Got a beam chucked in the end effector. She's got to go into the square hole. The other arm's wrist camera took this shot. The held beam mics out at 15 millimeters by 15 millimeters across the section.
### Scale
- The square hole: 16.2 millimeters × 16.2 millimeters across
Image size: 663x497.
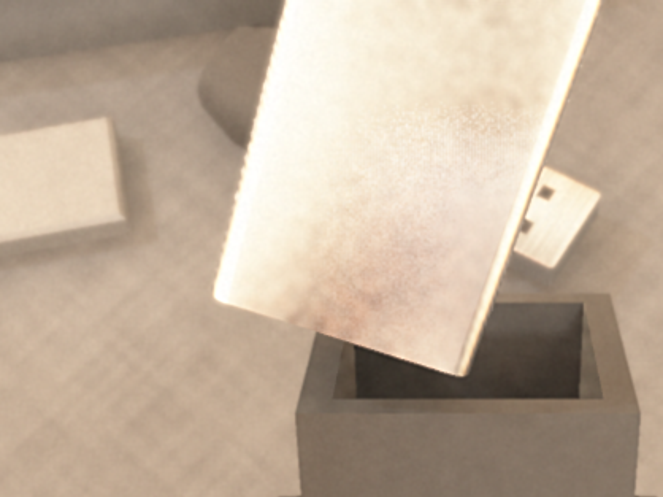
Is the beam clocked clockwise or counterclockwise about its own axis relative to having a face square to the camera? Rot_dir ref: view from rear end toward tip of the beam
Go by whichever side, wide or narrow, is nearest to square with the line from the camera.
counterclockwise
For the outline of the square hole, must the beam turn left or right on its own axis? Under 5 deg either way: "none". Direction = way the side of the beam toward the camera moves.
none
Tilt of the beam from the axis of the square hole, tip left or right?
left
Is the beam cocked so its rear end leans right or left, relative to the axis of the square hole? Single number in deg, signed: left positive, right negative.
-19
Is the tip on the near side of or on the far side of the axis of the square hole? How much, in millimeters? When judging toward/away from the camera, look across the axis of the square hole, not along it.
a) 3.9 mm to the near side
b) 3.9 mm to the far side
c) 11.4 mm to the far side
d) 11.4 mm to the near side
a
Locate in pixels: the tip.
[349, 296]
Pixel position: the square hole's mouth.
[467, 347]
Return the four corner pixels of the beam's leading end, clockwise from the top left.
[243, 222], [465, 294], [469, 379], [208, 297]
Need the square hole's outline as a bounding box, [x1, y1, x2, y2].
[331, 302, 603, 399]
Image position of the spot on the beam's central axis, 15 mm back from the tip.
[426, 44]
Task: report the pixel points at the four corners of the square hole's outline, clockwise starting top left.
[351, 302], [583, 302], [603, 399], [331, 399]
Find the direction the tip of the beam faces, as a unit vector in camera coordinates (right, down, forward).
[-0.32, 0.82, 0.46]
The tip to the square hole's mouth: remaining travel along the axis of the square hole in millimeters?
5.0 mm
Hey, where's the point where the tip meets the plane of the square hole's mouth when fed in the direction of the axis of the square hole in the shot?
[352, 373]
